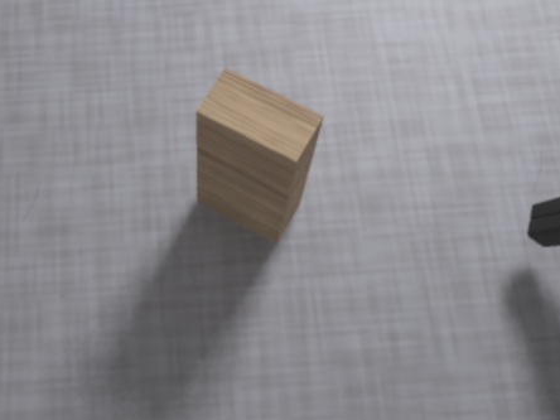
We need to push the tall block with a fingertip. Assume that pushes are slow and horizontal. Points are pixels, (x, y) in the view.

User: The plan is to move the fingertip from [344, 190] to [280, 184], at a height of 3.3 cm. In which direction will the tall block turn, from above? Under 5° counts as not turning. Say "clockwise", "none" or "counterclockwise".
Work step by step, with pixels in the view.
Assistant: In the view, it goes mostly left.
The center of mass is at [253, 163]. Projected to the push's height, it's at [251, 182].
The push's line passes through the center of mass.
Pushing left, through the center of mass, slides it with almost no turn.
Answer: none
